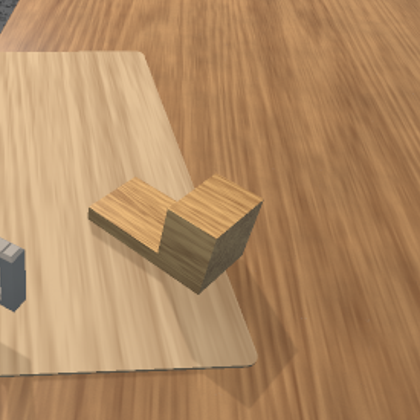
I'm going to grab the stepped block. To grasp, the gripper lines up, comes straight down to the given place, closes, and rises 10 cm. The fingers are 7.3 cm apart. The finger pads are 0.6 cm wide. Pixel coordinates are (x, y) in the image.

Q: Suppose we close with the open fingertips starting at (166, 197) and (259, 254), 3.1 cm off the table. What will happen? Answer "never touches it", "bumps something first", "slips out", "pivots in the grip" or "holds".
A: holds
